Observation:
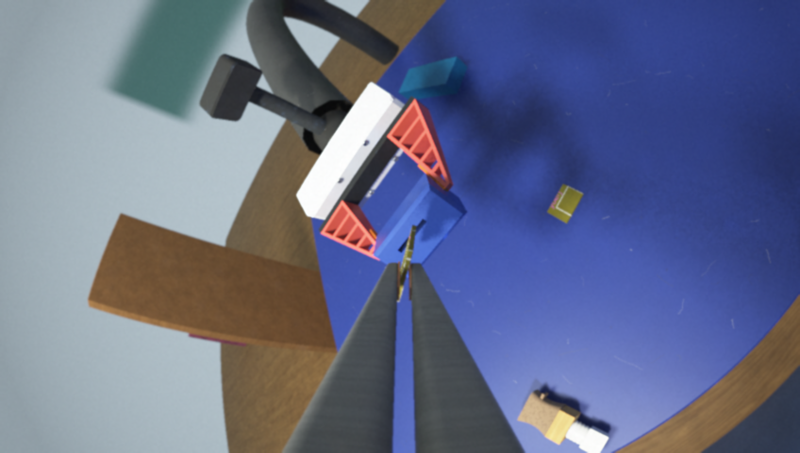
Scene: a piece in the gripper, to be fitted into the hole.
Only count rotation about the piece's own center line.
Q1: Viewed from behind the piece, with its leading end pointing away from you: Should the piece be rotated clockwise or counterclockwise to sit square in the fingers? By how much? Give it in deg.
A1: counterclockwise, 13°
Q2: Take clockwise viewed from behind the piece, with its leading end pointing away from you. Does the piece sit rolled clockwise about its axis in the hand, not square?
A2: yes
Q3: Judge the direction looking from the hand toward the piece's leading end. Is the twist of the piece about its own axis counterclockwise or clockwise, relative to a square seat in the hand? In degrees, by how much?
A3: clockwise, 13°
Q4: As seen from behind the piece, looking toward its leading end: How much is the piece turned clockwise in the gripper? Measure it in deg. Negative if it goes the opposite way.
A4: 13
